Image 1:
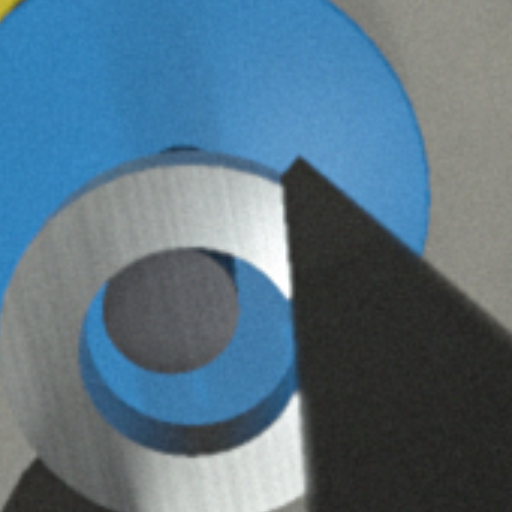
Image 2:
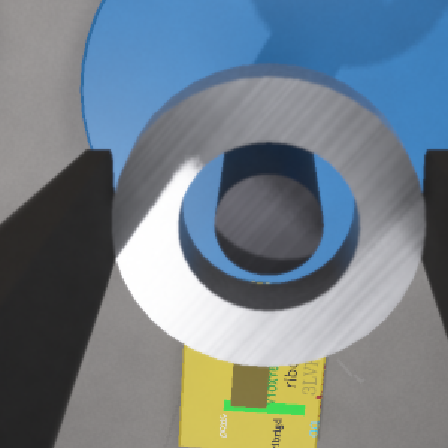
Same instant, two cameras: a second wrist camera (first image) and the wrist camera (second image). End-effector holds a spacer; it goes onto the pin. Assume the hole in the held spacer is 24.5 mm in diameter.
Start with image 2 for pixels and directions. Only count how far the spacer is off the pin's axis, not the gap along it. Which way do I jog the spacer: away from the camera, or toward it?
away

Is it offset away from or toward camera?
Toward
